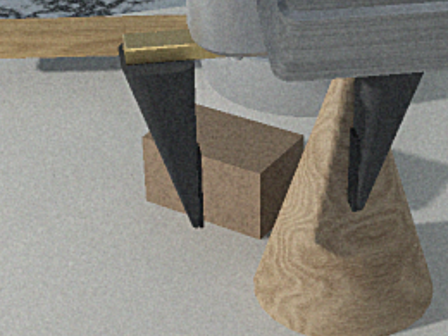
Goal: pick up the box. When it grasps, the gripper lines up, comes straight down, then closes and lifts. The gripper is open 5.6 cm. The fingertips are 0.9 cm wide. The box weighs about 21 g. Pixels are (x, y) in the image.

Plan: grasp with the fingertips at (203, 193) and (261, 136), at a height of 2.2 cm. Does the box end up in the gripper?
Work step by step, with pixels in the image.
Way in: clear.
The fingers overlap it by 1.3 cm from their tips.
Width at the pads: 3.9 cm
Once gripped, the pads press on it head-on.
Weight: about 21 g
Center of mass: (223, 168), 0.6 cm horizontally from the middle of where it's gripped
The pads can hold that.
Answer: Yes.
